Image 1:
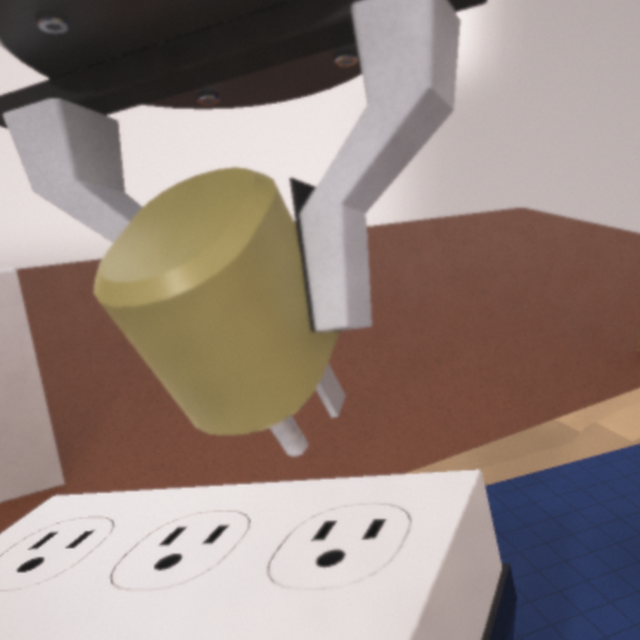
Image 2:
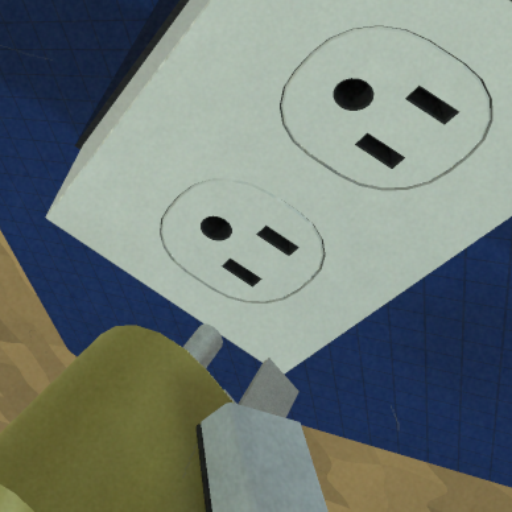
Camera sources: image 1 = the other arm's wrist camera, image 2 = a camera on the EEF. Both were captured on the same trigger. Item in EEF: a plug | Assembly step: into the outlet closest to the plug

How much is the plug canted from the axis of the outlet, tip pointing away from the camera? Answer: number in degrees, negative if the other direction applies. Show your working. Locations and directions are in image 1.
If it were straight, the plug would be seen about 70° from end-on
It's seen about 50° from end-on
Its tail end leans 70 - 50 = 20° toward the camera, so its tip points away from the camera
So: 20
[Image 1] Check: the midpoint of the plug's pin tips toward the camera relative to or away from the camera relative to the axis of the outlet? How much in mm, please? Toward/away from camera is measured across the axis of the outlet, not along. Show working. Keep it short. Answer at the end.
Image 1: tip at (306, 427), outlet at (340, 542)
Image 2: tip at (236, 364), outlet at (239, 243)
Let g be the gap along the axis, d the offset away from image 1's camera, and s the offset to the right in image 1
s ≈ 0.1 mm
In image 1 it looks 25.2 mm out along the axis: 0.87 g + 0.5 d = 25.2
In image 2 it looks 1.6 mm across the axis (right is positive): 1.0 d + 0.01 s = 1.6
Solving: g = 28.0 mm, d = 1.6 mm
So: Away, 1.6 mm
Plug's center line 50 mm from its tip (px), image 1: (184, 227)
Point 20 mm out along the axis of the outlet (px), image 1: (316, 464)
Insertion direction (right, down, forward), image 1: [0.21, 0.91, 0.35]
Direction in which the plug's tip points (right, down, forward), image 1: [0.28, 0.68, 0.67]
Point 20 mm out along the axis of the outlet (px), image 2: (230, 322)
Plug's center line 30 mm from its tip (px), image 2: (143, 504)
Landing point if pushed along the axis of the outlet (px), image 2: (246, 245)
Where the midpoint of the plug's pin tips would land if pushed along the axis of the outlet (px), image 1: (340, 539)
